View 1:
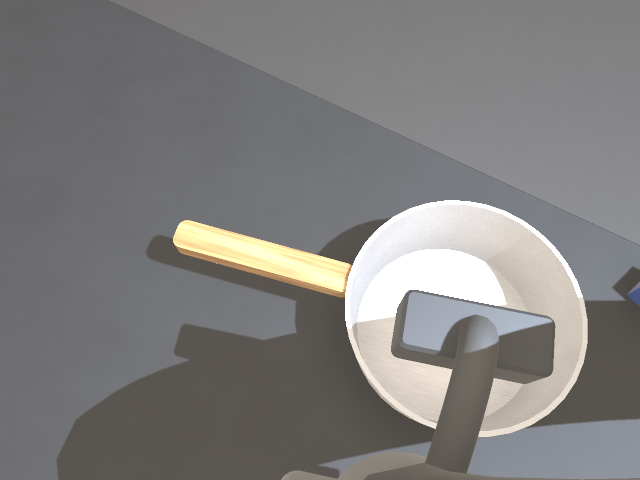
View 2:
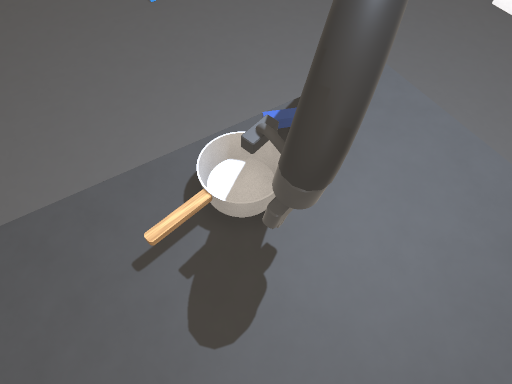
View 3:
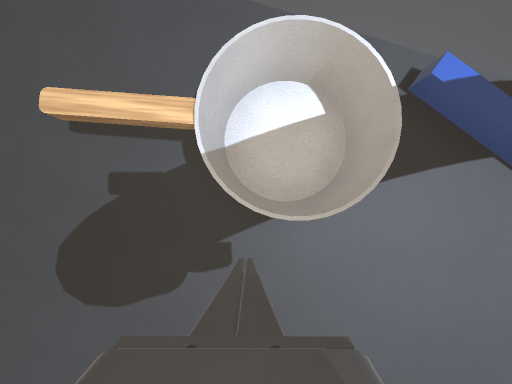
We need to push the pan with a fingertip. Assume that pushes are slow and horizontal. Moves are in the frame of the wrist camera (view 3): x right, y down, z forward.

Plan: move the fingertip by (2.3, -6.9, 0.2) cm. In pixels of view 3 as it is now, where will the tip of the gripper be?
(271, 185)

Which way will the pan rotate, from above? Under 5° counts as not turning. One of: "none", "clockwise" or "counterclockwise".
none

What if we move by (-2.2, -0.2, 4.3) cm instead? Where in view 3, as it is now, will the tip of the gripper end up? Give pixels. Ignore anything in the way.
(228, 245)

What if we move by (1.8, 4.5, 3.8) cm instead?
(263, 290)

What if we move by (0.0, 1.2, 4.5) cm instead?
(248, 258)

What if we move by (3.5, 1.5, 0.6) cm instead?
(283, 276)
